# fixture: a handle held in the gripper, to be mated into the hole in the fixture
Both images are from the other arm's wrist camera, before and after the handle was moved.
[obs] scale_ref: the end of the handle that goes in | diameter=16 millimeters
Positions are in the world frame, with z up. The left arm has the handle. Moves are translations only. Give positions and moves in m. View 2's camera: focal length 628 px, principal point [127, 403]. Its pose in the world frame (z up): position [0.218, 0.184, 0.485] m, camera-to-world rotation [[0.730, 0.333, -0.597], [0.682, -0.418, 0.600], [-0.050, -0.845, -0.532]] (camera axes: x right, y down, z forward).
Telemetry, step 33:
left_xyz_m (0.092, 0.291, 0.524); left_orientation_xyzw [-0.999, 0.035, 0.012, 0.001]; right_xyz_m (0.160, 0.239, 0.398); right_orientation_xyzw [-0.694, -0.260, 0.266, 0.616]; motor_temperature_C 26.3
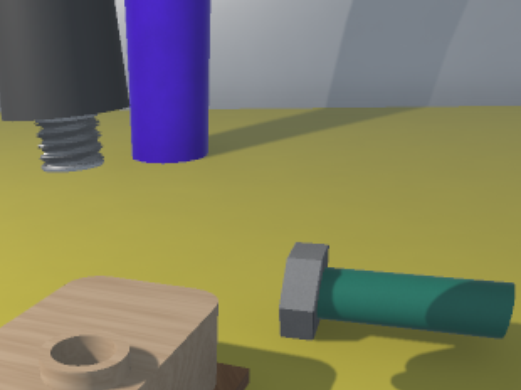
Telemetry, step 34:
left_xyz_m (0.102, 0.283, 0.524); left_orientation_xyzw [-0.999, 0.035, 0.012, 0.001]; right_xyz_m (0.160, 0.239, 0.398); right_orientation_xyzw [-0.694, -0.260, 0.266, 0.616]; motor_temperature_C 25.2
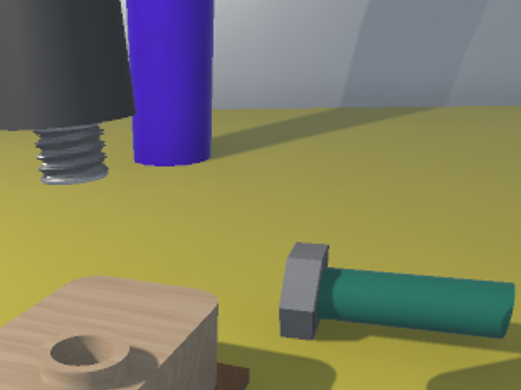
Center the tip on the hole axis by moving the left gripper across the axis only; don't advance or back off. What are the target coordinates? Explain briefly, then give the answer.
Now at (0.102, 0.283, 0.524)
Move by (0.000, -0.002, 0.000)
x: 0.102 + 0.000 = 0.102
y: 0.283 - 0.002 = 0.281
z: 0.524 + 0.000 = 0.524
=> (0.102, 0.281, 0.524)

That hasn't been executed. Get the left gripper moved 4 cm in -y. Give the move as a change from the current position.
(0.000, -0.040, 0.000)

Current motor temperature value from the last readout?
25.2 C
